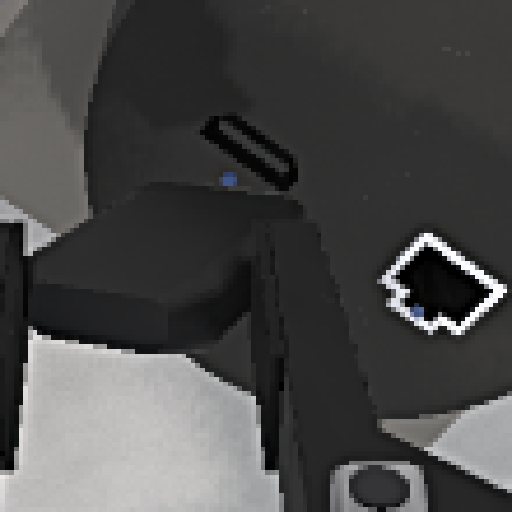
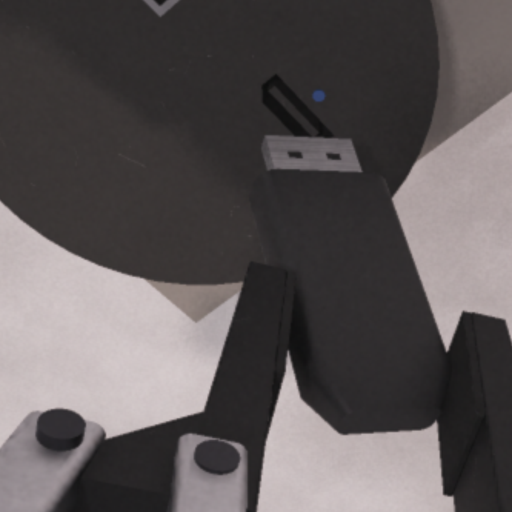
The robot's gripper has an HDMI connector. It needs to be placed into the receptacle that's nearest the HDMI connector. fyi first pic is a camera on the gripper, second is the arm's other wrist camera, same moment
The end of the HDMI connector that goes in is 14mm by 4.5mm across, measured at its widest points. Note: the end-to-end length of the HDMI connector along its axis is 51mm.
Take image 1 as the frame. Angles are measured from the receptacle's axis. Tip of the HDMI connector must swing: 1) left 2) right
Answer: 1

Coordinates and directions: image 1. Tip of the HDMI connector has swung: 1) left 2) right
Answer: 2

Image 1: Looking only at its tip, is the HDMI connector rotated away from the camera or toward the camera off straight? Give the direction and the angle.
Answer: Away from the camera, 14.3°

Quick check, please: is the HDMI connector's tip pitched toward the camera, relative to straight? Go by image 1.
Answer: No

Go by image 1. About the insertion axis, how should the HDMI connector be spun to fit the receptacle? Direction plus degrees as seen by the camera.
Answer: CW 35.9°

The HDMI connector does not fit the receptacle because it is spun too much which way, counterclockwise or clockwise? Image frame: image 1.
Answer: counterclockwise

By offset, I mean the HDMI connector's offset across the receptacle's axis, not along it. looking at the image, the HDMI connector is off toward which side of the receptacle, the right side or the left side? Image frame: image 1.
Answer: the left side

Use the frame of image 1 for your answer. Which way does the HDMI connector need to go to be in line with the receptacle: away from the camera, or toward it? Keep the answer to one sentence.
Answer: It needs to go toward the camera.
